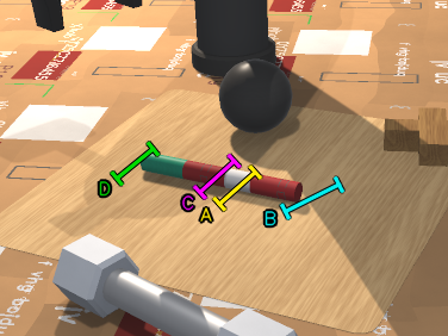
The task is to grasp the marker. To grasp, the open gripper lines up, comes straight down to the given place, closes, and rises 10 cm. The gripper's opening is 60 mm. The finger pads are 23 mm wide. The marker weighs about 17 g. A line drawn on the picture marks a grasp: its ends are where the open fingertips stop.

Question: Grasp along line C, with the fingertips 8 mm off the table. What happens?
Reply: It's held firmly, and lifts cleanly.
